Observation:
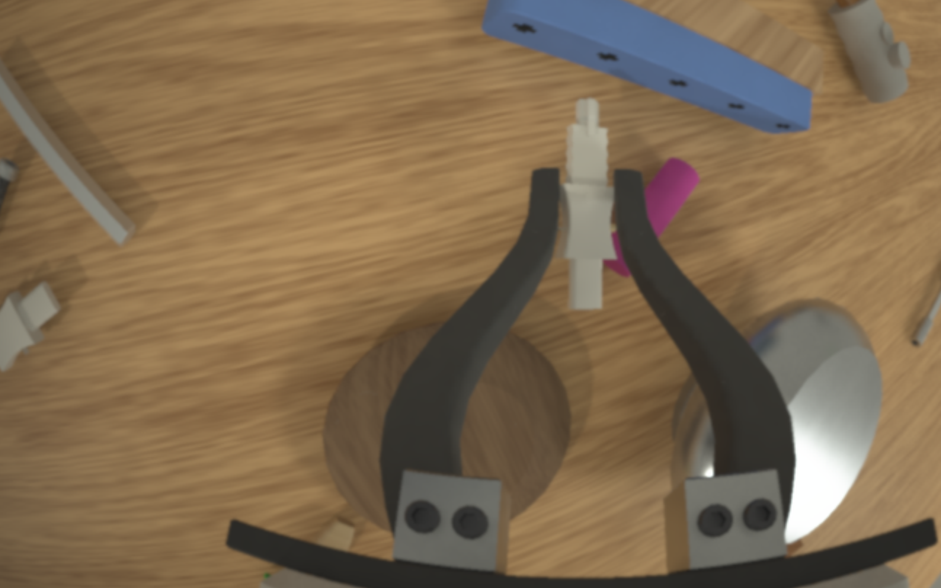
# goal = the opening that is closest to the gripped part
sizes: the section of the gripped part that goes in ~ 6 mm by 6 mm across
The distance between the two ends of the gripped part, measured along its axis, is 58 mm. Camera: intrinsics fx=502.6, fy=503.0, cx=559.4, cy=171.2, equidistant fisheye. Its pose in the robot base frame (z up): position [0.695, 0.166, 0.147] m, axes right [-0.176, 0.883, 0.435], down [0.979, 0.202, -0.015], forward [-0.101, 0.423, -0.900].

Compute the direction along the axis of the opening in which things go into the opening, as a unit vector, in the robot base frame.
[-1.00, 0.00, 0.00]
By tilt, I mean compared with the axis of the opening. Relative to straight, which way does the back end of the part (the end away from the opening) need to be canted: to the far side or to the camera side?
Far side
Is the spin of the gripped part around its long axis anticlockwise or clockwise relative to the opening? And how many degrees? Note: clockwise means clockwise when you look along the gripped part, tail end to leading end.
Can't tell exactly from this view: somewhere between 8 degrees clockwise and 25 degrees anticlockwise. A closer look or another angle would help.
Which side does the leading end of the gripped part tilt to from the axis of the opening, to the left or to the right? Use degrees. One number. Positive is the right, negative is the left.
-9
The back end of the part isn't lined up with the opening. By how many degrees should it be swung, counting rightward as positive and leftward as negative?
-9°
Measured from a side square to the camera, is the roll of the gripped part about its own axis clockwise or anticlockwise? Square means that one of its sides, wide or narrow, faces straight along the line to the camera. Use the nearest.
Clockwise
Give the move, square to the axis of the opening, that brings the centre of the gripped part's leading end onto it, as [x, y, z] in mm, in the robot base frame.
[0.0, 5.1, -1.7]
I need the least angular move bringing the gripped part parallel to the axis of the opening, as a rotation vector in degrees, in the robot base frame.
[0, 8, -6]
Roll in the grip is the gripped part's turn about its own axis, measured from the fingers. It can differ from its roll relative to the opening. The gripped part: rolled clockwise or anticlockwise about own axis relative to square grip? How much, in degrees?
Can't tell exactly from this view: probably between 45 degrees clockwise and 12 degrees clockwise. I'd look again from closer, or from another side.
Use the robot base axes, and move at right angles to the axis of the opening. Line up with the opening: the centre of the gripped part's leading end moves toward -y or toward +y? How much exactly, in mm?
5.1 mm +y
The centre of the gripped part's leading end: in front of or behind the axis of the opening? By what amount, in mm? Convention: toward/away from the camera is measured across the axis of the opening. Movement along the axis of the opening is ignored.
3.8 mm in front
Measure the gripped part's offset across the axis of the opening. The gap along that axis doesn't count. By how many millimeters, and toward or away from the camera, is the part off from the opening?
3.8 mm toward the camera.
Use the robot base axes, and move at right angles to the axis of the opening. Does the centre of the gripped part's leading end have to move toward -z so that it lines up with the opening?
Yes
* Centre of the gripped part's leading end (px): x=587, y=101
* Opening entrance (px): x=607, y=57
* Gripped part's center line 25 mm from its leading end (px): x=586, y=187
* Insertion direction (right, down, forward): [0.18, -0.98, 0.10]
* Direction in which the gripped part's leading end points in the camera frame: [0.02, -0.99, 0.17]
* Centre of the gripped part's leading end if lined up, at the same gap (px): x=599, y=106
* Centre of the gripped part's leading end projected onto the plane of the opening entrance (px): x=596, y=50
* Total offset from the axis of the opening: 5.4 mm
